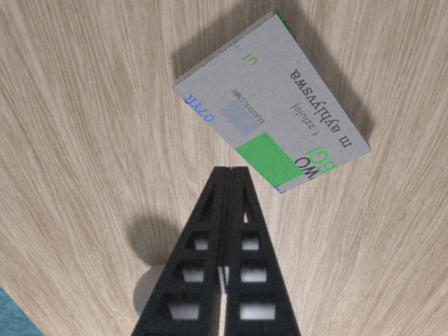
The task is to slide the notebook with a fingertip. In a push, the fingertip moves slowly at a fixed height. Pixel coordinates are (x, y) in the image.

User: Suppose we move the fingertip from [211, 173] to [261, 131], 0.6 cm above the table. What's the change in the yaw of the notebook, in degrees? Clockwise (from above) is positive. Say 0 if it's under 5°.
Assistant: 0
